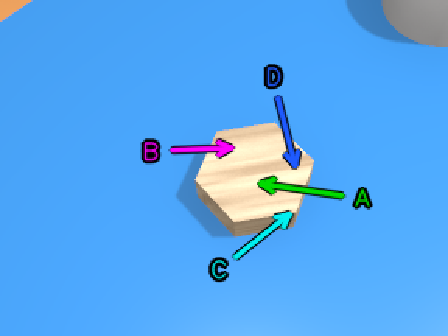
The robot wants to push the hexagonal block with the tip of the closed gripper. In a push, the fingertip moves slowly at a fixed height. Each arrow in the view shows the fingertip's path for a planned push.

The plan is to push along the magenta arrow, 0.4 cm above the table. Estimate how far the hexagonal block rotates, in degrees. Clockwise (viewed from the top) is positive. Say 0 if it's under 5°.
14
